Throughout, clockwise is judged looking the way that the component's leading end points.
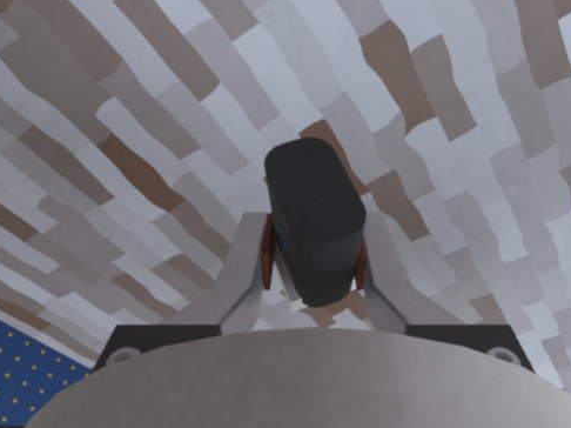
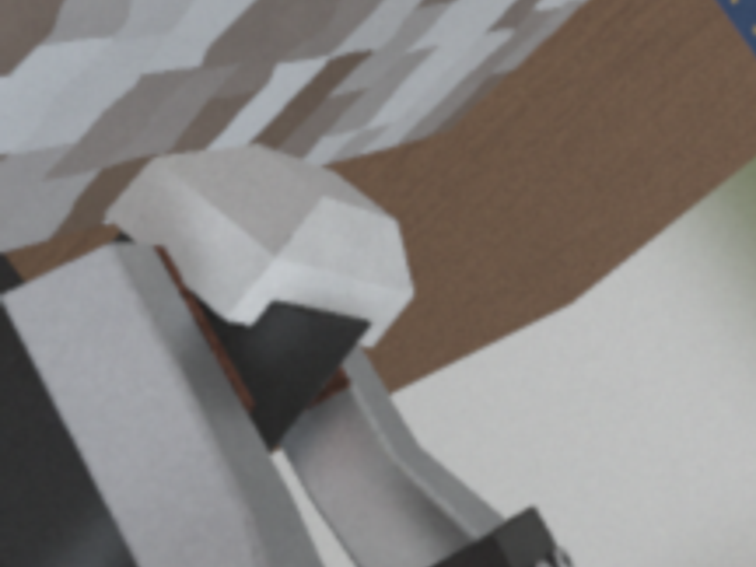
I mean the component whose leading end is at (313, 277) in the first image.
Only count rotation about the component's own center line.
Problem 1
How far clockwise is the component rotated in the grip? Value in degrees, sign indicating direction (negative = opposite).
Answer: -21
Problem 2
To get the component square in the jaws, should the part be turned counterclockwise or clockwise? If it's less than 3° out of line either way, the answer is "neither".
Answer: Clockwise
